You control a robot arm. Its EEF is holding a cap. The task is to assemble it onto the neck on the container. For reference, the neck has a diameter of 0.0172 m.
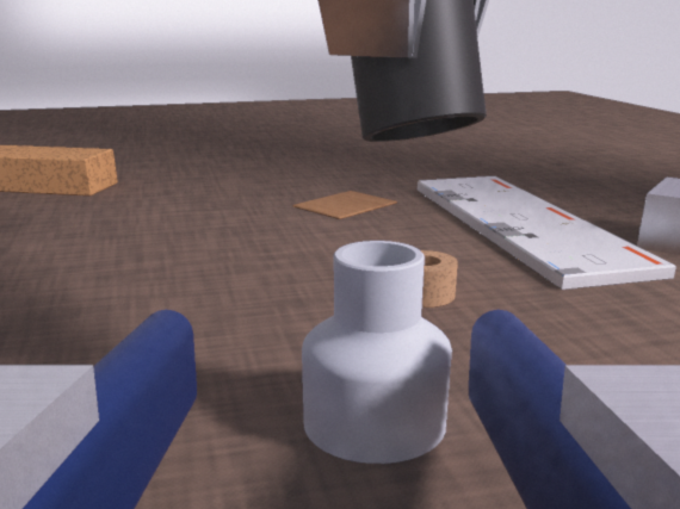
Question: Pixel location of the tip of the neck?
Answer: (378, 253)
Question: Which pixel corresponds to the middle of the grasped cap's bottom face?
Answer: (423, 129)
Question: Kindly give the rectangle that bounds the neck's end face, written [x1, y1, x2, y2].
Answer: [333, 240, 424, 269]
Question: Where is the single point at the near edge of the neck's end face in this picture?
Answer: (377, 269)
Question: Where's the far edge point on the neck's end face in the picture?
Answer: (380, 240)
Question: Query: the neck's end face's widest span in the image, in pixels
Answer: 90 px
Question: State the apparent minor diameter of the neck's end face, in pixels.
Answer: 29 px
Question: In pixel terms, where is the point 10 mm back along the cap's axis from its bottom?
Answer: (415, 68)
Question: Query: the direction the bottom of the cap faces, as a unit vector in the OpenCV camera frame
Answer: [0.15, 0.97, 0.16]
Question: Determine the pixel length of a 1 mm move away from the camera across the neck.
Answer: 1.7
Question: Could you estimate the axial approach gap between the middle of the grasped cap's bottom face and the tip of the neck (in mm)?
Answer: 23.3 mm
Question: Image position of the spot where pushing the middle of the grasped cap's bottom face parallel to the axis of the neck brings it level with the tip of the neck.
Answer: (417, 259)
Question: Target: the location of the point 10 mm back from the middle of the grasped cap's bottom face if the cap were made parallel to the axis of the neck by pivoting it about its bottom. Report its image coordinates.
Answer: (426, 65)
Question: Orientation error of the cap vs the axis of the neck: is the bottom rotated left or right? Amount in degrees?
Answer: Right, 10°
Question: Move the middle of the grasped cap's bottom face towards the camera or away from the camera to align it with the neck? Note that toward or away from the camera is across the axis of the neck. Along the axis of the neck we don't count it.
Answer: Away
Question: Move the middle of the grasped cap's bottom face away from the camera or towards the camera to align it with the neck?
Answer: Away
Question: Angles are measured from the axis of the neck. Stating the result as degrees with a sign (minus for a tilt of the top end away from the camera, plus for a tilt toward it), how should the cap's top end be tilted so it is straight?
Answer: +17°
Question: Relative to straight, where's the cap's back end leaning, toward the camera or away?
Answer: It's leaning away from the camera.
